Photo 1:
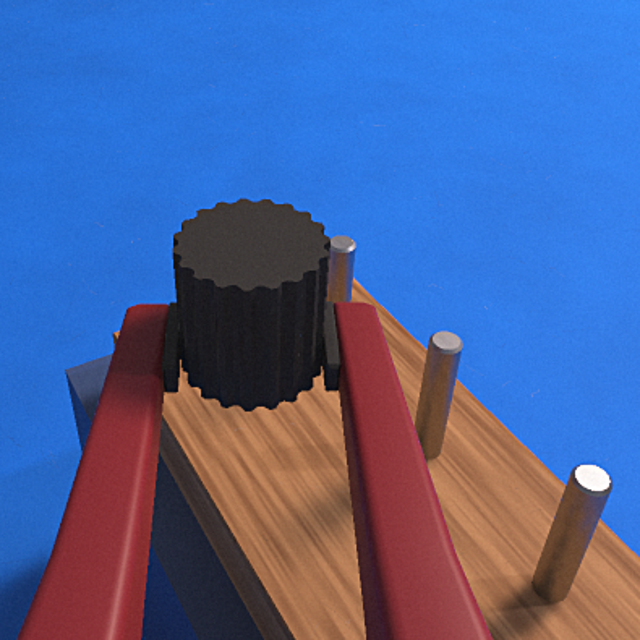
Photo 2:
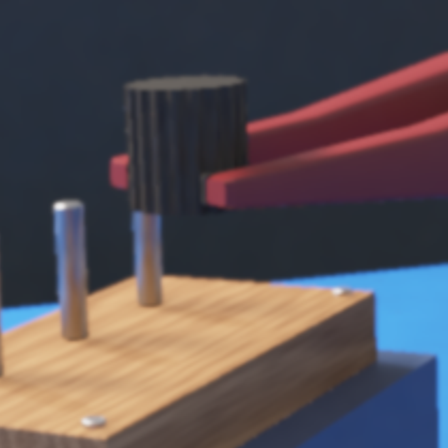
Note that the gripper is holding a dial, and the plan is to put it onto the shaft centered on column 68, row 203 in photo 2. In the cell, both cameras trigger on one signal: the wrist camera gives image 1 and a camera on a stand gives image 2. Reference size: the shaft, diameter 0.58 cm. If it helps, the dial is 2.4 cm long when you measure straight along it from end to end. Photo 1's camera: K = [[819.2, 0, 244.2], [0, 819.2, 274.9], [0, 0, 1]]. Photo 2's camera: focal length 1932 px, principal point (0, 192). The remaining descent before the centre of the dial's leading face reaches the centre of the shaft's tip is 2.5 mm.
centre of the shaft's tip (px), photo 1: (446, 340)
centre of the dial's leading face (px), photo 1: (252, 359)
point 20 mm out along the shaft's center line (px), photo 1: (464, 246)
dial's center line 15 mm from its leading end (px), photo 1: (251, 287)
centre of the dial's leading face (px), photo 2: (190, 205)
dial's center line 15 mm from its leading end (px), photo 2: (186, 128)
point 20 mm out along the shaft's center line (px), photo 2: (63, 107)
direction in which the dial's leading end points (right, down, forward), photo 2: [0.06, 0.99, 0.16]
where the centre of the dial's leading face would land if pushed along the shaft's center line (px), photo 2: (190, 218)
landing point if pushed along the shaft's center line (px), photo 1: (252, 369)
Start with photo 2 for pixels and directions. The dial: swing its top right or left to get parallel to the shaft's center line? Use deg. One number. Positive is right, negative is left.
0
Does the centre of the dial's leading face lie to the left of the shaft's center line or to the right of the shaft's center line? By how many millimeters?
24.2 mm right
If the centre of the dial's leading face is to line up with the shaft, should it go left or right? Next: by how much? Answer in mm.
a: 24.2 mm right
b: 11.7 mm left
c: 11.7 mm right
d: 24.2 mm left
d
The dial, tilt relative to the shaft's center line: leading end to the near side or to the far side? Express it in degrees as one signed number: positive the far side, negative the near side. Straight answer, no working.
0
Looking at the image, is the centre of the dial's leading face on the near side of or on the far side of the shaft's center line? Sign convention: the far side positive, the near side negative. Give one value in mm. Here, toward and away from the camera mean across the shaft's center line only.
-24.3
